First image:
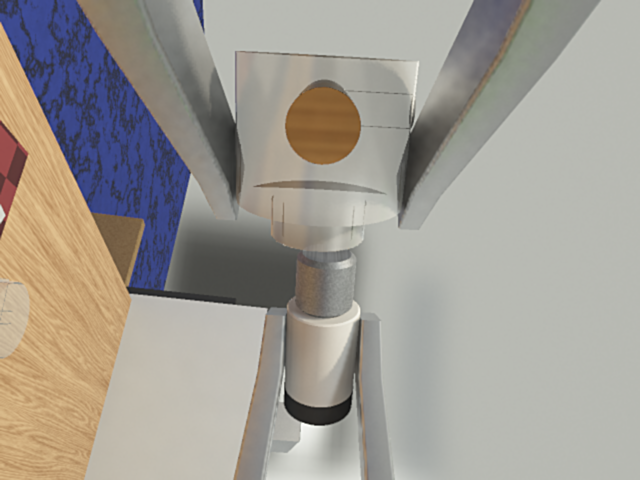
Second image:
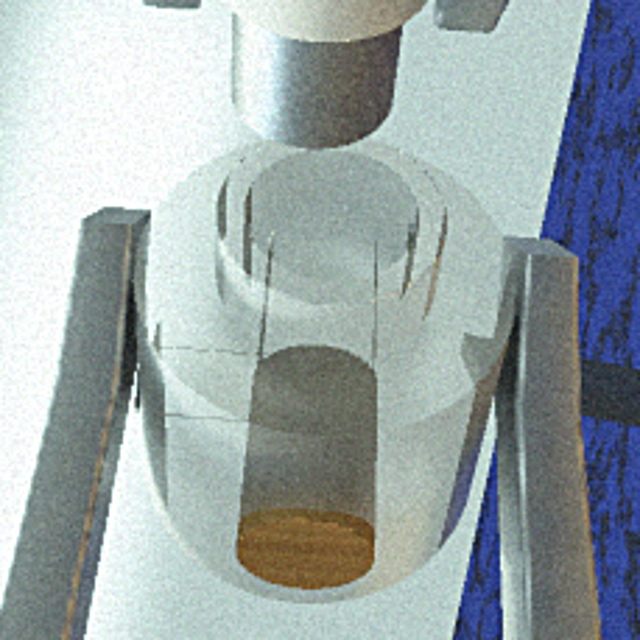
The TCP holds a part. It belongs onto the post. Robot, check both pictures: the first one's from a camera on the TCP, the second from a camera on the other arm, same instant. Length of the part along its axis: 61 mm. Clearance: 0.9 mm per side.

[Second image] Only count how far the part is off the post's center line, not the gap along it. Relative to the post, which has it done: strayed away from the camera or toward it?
toward

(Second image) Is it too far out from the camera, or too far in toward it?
Too far in toward the camera, 11.0 mm.
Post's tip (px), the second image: (311, 100)
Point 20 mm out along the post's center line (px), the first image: (330, 204)
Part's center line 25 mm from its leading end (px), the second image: (321, 317)
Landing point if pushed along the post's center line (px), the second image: (337, 157)
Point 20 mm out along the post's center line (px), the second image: (304, 193)
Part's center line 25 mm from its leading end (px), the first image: (320, 166)
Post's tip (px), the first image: (327, 252)
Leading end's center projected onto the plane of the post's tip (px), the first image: (315, 263)

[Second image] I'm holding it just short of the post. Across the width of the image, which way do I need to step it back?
To the left.

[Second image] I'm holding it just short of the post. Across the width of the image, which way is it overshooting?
To the right.
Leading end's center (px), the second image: (332, 211)
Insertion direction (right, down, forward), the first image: [-0.05, 0.93, 0.35]
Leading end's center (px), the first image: (317, 234)

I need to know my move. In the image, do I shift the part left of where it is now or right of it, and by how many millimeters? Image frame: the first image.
Right of it, 4.1 mm

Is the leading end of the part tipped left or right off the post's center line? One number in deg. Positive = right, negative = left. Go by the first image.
0
